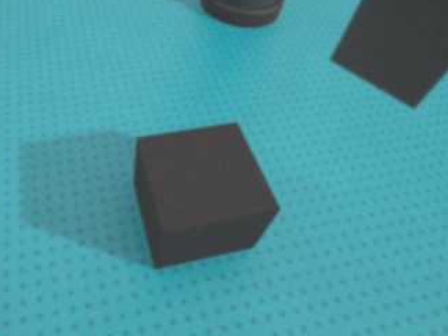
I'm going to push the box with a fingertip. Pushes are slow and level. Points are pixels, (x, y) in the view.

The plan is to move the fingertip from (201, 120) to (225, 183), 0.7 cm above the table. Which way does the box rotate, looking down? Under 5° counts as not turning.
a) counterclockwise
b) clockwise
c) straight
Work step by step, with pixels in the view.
In the view, it goes mostly down.
The center of mass is at (196, 194). Projected to the push's height, it's at (191, 209).
The push's line passes right of the center of mass.
Pushing down, right of the center of mass, turns it clockwise.
Answer: b
